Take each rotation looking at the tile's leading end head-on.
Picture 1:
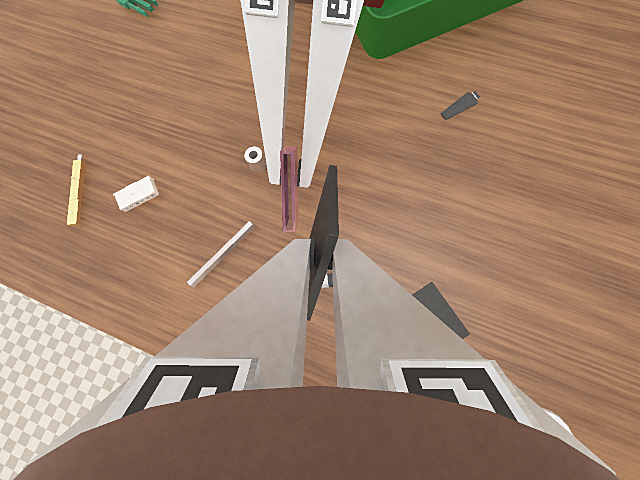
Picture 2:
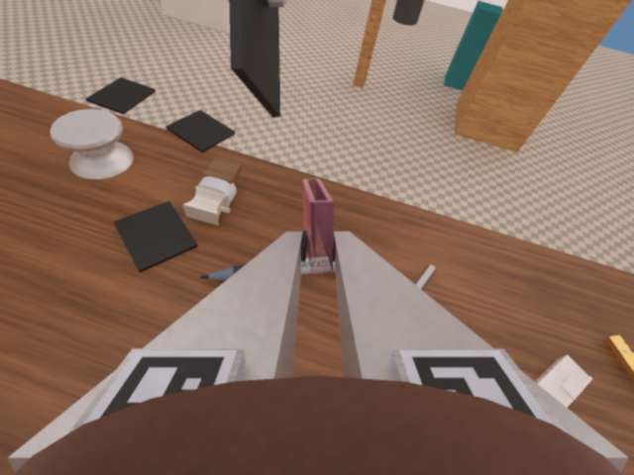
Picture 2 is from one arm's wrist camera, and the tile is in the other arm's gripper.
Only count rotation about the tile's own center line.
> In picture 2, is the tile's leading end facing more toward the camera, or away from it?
toward

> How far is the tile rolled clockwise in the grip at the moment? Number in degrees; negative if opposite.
-13
